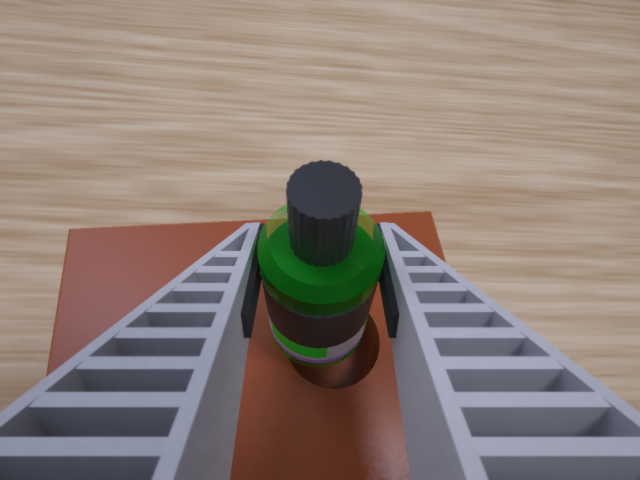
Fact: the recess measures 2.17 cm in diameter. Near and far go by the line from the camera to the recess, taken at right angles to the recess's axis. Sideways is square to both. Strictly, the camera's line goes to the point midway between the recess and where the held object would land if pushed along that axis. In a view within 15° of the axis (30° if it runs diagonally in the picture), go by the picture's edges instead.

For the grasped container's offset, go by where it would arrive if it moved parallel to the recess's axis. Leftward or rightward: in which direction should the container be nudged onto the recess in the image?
Rightward
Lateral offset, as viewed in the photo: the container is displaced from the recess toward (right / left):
Left
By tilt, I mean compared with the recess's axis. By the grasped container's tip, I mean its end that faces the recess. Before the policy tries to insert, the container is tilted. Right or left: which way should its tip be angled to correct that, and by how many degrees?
Left, 7 degrees
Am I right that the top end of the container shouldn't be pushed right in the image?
No
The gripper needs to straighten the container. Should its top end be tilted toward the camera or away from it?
toward
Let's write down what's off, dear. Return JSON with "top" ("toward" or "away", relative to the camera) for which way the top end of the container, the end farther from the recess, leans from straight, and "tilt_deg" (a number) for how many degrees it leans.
{"top": "away", "tilt_deg": 2}
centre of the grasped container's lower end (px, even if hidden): [317, 324]
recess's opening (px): [332, 338]
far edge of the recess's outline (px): [350, 298]
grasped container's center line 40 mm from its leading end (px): [322, 217]
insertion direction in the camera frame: [-0.12, 0.48, 0.87]
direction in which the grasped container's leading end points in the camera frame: [-0.03, 0.55, 0.83]
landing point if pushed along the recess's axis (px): [315, 329]
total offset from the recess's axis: 4.5 mm
